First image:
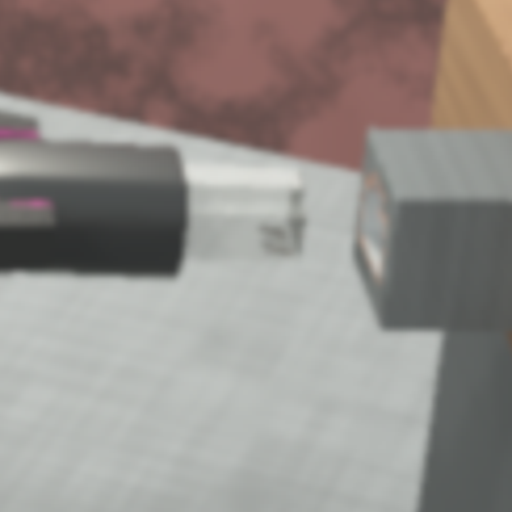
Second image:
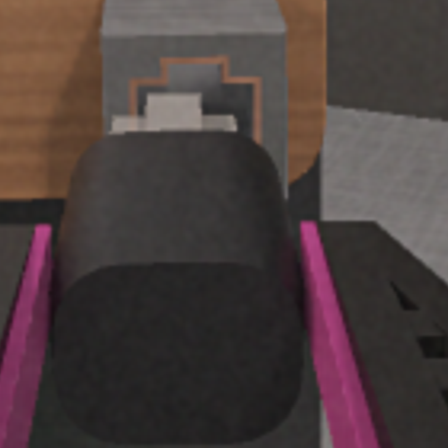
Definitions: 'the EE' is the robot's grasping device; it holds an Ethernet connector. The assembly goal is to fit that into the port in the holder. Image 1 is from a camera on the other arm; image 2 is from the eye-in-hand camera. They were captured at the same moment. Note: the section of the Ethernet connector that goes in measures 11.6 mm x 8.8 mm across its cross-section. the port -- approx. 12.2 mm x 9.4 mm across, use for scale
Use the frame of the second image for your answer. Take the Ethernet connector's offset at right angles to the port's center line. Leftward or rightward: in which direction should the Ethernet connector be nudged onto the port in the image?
Rightward

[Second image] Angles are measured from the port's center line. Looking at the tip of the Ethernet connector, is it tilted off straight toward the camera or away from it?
Away

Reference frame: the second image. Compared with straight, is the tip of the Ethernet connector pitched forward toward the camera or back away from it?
The tip is pitched back away from the camera.

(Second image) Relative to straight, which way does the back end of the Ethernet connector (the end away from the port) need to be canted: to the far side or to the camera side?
Far side
